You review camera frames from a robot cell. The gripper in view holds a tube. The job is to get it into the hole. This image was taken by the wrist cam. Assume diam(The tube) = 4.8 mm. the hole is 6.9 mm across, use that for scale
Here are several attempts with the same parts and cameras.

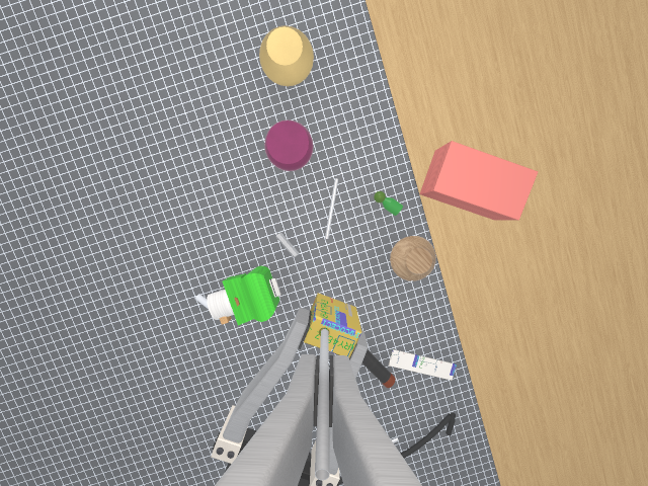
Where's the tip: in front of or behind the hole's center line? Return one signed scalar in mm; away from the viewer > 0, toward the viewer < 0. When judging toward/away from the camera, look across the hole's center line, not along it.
-0.1
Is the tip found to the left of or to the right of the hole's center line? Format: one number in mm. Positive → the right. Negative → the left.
0.3
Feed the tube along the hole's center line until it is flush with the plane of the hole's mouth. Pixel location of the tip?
(324, 332)
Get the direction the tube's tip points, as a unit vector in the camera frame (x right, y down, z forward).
[0.01, -0.22, 0.97]

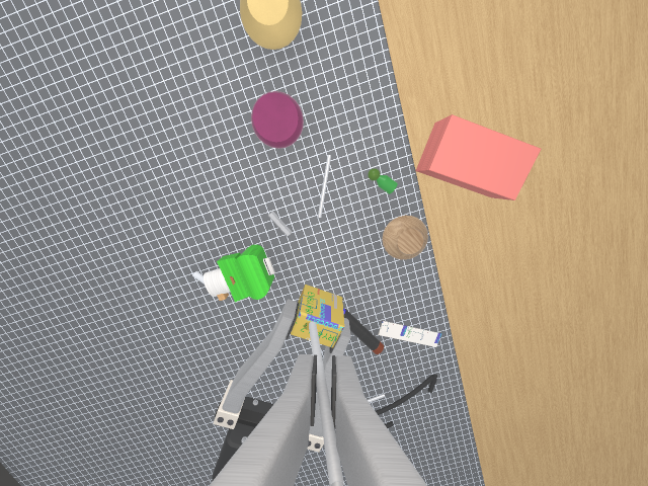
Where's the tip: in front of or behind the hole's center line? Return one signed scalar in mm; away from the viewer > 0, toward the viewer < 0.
-9.5
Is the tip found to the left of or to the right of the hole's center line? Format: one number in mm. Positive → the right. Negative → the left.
2.0
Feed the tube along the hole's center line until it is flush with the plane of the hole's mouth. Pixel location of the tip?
(313, 315)
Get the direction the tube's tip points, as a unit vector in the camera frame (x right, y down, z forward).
[-0.14, -0.37, 0.92]

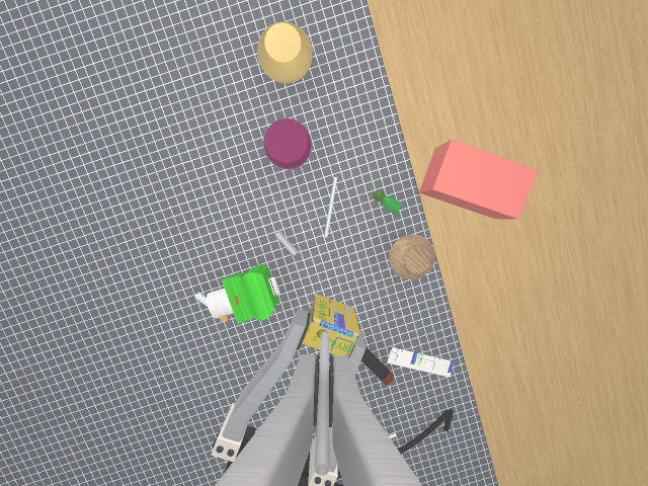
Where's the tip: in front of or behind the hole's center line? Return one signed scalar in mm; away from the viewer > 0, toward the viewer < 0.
0.1
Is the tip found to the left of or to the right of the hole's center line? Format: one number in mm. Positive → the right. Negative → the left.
1.7
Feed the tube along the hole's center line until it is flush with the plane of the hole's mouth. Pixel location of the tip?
(324, 334)
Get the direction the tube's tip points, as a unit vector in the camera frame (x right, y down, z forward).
[0.02, -0.17, 0.98]

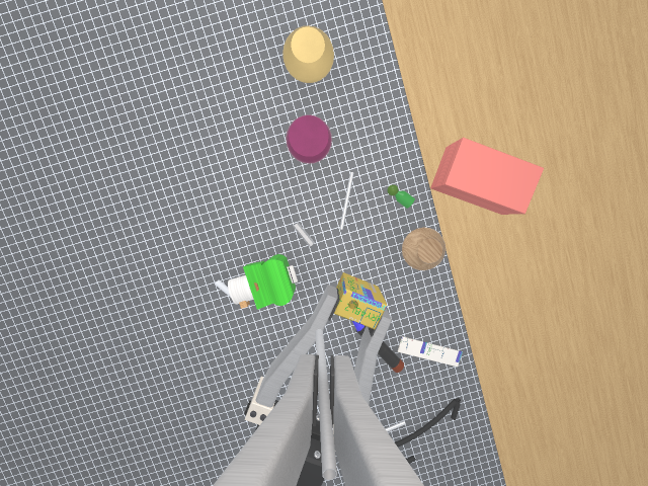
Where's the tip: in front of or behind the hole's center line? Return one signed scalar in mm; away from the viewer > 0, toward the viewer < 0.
7.8
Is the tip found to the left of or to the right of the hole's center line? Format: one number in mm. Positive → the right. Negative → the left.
-23.4
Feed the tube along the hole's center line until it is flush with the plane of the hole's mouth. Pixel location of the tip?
(320, 316)
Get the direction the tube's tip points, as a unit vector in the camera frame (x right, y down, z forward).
[-0.06, -0.23, 0.97]

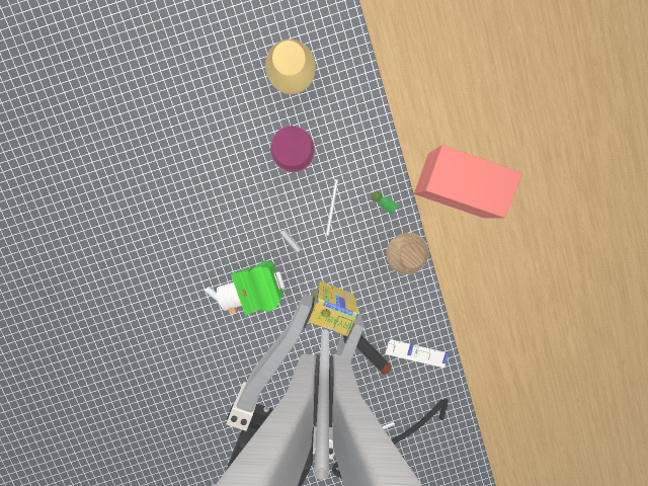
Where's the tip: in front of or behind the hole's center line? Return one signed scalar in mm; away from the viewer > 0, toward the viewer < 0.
0.0
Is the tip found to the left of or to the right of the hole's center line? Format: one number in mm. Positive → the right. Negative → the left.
0.0
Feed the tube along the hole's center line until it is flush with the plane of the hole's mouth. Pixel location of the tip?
(325, 313)
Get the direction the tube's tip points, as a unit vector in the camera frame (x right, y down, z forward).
[0.02, -0.22, 0.98]

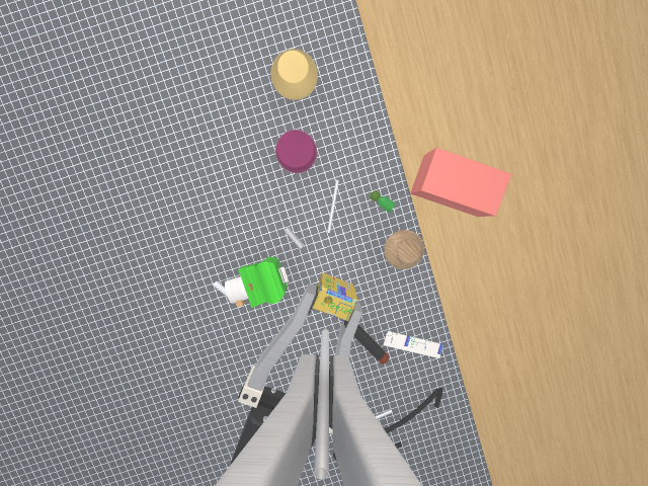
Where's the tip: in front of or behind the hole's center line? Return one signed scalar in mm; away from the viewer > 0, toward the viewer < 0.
0.0
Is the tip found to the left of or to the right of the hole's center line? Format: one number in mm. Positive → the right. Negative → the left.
-1.8
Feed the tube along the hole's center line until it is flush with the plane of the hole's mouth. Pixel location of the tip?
(326, 300)
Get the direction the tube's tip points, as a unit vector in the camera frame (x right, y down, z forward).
[0.02, -0.22, 0.98]

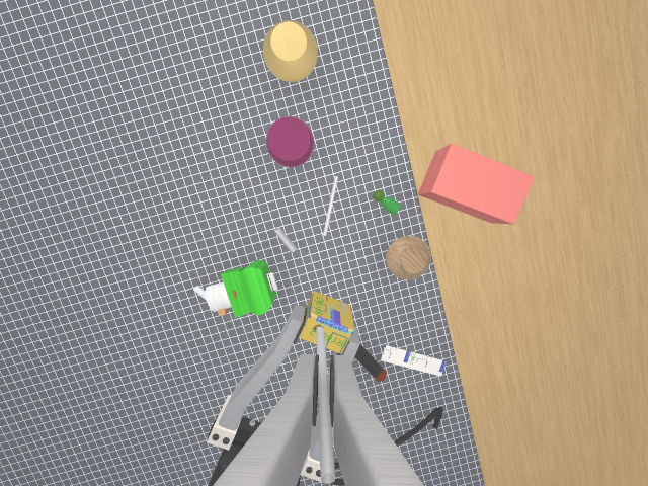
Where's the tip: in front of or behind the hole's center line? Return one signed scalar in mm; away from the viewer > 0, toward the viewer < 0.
-3.9
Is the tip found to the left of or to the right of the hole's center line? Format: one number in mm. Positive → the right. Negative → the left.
1.0
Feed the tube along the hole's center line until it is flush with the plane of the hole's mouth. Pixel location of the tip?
(320, 324)
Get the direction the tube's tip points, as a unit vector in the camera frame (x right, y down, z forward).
[-0.05, -0.27, 0.96]

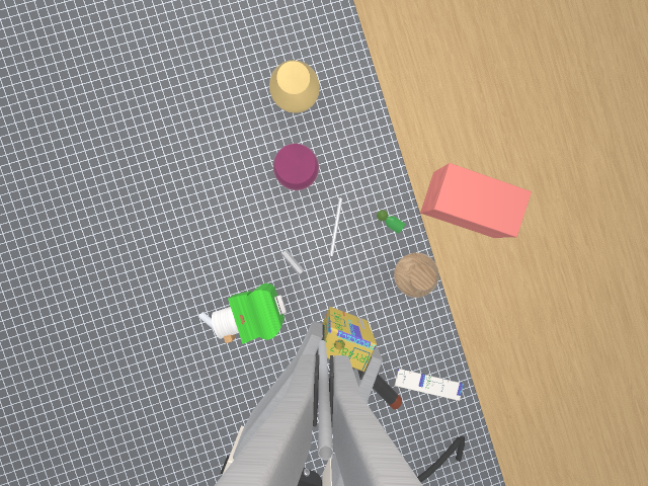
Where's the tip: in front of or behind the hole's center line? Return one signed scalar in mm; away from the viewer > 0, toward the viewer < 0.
-1.4
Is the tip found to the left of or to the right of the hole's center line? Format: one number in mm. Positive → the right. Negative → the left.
-10.8
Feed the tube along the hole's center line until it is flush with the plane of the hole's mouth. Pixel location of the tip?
(322, 343)
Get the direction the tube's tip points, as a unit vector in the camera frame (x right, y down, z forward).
[-0.02, -0.03, 1.00]
